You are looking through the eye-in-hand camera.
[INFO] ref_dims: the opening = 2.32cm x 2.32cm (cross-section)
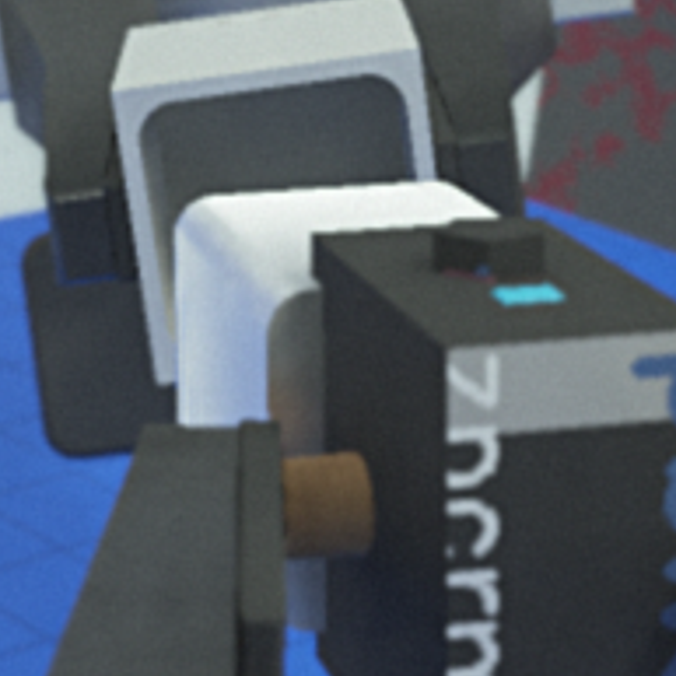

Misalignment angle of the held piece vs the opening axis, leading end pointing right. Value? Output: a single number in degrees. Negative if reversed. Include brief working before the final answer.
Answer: Leading end at (321, 334)
50 mm back along its center line: (557, 567)
If it were straight, that would be at (348, 594)
The difference has a component of 210.5 px right
At about 18.58 px/mm, that's 210.5 / 18.58 = 11.3 mm
Its rear end leans asin(11.3 / 50) = 13° that way, so its leading end points left
=> -13

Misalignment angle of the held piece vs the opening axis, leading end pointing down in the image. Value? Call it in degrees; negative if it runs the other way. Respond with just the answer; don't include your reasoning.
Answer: 1

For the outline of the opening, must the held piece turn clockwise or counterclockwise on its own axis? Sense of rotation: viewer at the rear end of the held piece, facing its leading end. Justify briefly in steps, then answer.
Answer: Across its leading end, its midline runs from (181, 345) to (459, 323)
Matched to the opening, that would run from (182, 362) to (458, 306)
So it's rolled about 7° clockwise
=> counterclockwise

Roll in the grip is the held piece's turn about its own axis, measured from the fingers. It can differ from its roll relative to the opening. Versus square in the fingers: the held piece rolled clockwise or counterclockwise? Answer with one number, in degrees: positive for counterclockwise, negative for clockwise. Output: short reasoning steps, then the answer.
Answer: Across its leading end, its midline runs from (181, 345) to (459, 323)
Square in the fingers, that would run from (181, 338) to (459, 330)
So it's rolled about 3° counterclockwise
=> 3

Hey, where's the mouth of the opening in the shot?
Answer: (286, 218)

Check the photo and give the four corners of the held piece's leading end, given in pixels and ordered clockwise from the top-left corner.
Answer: (178, 203), (459, 184), (459, 459), (184, 483)

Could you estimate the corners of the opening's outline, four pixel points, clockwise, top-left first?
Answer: (132, 106), (402, 68), (436, 328), (173, 364)

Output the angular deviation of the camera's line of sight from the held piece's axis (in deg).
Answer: 21

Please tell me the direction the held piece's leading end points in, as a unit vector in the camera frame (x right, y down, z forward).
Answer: [-0.21, -0.20, 0.96]

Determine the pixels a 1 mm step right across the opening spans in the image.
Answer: 11.6

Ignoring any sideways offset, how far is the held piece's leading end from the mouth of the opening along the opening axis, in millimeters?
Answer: Can't tell exactly when looking along the axis: roughly 28 to 51 mm. A look from the side would help.

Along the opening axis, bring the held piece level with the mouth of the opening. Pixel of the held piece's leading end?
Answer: (310, 224)
